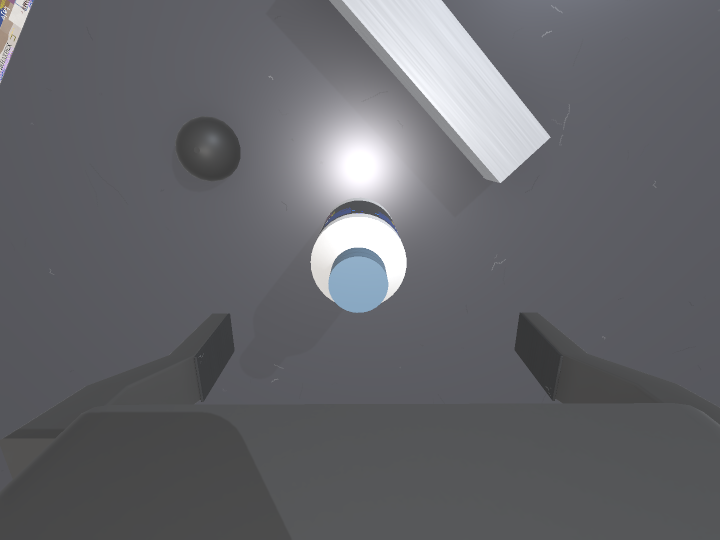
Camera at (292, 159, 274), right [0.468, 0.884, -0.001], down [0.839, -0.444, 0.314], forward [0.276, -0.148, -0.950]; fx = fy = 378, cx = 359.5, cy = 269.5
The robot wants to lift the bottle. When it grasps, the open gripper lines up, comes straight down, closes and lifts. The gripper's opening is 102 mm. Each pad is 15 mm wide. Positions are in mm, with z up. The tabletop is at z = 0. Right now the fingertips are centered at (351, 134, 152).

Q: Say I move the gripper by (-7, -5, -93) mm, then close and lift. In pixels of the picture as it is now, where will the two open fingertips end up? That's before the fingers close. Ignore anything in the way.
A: (268, 252) and (441, 252)

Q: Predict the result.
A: It's held firmly, and lifts cleanly.

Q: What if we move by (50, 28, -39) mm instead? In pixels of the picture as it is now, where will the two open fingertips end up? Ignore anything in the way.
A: (364, 352) and (576, 352)

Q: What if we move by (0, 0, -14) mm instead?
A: (244, 315) and (502, 314)

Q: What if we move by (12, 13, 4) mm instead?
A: (277, 348) and (565, 347)

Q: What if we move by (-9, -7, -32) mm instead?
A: (231, 287) and (465, 286)

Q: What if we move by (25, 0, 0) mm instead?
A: (269, 384) and (540, 383)

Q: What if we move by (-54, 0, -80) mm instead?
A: (223, 178) and (419, 177)

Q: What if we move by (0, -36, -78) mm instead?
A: (223, 294) and (402, 293)
